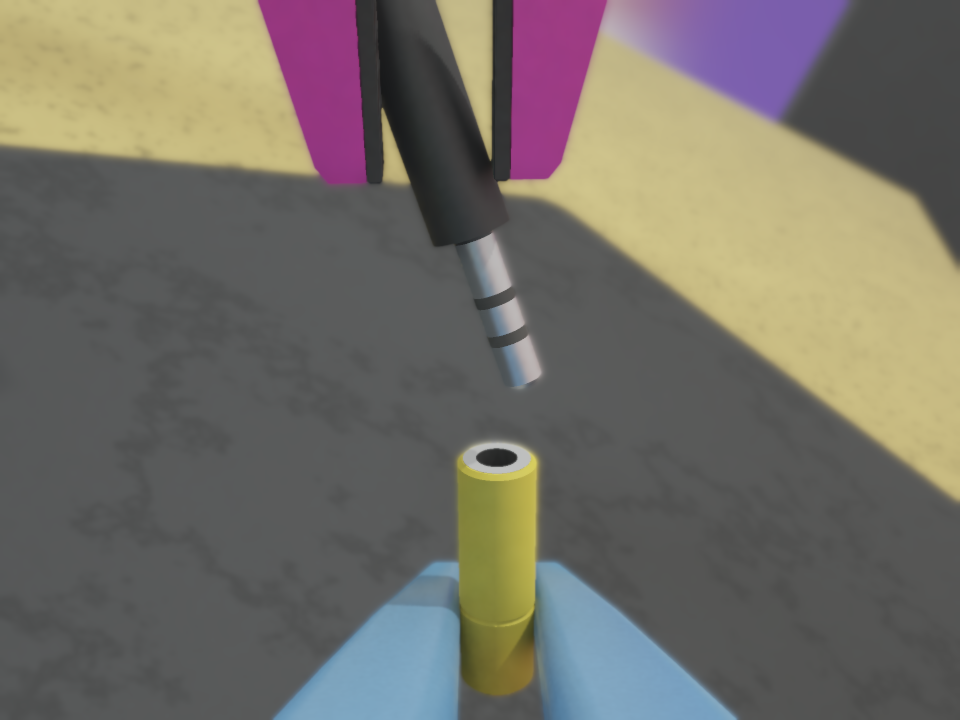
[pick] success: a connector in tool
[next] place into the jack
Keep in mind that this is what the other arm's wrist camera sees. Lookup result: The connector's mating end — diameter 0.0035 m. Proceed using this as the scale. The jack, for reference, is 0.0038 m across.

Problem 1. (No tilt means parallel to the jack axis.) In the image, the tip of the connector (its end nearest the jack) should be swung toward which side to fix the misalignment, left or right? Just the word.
left
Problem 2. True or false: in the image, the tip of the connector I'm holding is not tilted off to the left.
True
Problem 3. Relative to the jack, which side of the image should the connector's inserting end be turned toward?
Left
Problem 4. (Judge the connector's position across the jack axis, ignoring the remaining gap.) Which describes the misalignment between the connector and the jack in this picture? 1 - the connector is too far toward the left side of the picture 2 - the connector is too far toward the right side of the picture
2
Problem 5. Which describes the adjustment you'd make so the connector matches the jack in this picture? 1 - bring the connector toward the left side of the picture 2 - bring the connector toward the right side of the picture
1
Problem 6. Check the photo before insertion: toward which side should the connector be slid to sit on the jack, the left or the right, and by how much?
The left, 2.4 mm
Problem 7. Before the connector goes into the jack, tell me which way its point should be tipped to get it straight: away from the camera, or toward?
Away
